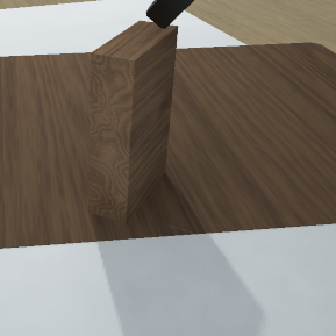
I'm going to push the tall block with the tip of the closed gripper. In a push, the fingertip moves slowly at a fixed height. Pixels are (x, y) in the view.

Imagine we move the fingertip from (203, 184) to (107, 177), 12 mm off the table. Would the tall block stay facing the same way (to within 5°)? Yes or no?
No
